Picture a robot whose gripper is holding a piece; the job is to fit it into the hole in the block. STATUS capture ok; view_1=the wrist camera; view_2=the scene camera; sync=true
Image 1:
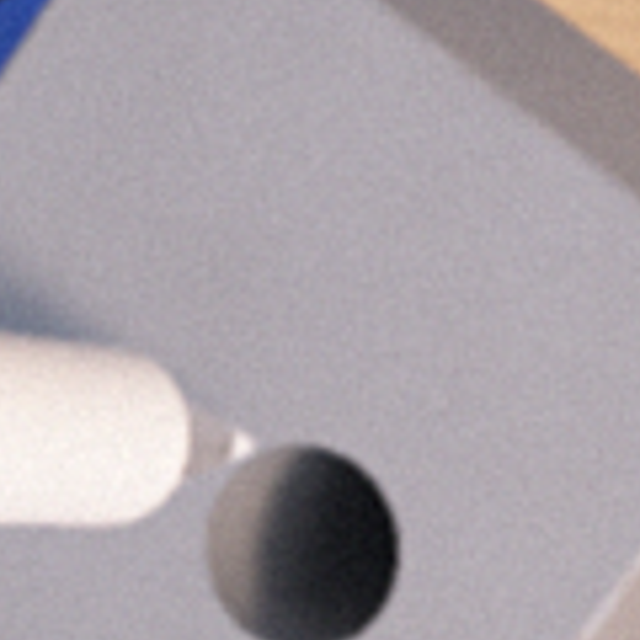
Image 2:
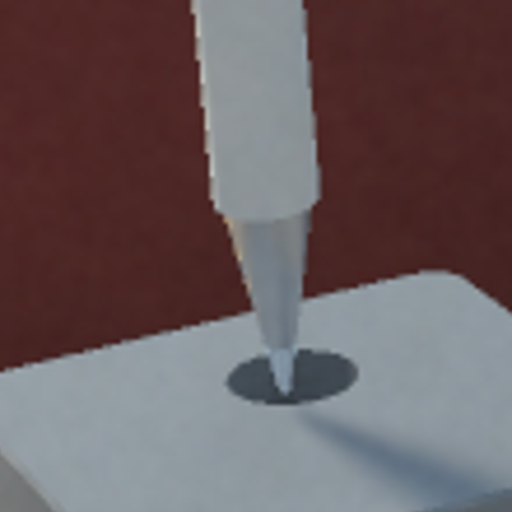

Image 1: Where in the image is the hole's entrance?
[301, 548]
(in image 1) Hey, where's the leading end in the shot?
[245, 444]
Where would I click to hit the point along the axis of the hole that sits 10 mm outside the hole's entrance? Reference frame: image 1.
[231, 562]
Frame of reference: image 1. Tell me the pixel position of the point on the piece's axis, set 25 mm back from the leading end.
[39, 431]
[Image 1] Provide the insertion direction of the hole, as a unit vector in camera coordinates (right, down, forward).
[0.38, -0.06, 0.92]
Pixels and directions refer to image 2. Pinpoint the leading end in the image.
[284, 390]
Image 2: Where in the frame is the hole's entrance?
[292, 376]
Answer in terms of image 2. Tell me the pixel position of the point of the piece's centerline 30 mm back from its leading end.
[253, 57]
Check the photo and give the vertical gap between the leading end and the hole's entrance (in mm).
1.5 mm
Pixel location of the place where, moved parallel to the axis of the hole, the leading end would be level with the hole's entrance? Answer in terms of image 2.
[286, 407]
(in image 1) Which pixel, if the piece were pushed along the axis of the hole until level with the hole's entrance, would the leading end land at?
[255, 443]
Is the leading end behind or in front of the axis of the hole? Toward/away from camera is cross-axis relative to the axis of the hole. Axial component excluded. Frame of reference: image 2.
In front
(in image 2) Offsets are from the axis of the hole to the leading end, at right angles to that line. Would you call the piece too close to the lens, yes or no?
Yes
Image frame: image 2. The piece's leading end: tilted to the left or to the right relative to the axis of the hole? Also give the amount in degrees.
Right, 1°
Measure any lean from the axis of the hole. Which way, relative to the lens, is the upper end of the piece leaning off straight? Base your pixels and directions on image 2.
Toward the lens
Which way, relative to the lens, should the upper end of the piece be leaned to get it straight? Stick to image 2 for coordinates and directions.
Away from the lens
